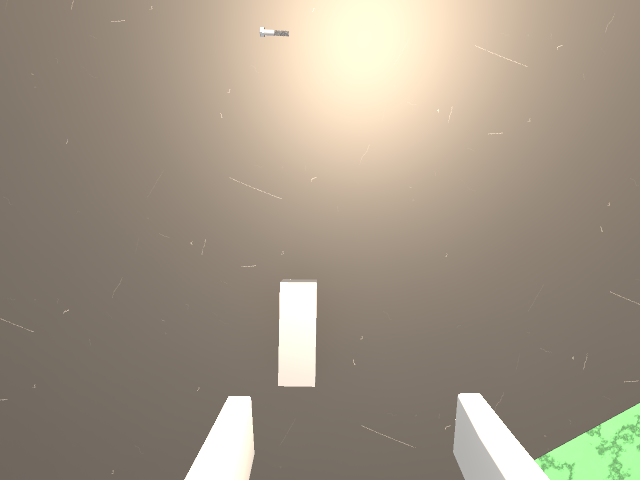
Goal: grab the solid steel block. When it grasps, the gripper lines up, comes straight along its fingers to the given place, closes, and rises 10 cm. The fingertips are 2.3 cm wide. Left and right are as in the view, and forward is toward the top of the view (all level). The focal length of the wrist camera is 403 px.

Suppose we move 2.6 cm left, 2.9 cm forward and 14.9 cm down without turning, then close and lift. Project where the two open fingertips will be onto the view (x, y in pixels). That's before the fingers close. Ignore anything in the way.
(251, 288) and (345, 287)

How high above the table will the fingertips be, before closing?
1.8 cm

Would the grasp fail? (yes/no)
no

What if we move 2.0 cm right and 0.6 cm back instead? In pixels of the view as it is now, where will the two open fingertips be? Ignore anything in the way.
(315, 444) and (518, 442)

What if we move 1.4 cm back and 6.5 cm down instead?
(275, 395) and (410, 393)

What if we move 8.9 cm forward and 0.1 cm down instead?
(253, 149) and (453, 147)

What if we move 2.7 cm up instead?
(235, 473) and (490, 471)

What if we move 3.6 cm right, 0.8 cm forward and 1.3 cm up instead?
(368, 419) and (593, 416)

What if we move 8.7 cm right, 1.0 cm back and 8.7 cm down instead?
(441, 373) and (562, 371)

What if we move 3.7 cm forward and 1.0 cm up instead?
(247, 317) and (466, 315)

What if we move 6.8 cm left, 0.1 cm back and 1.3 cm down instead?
(66, 413) and (249, 411)
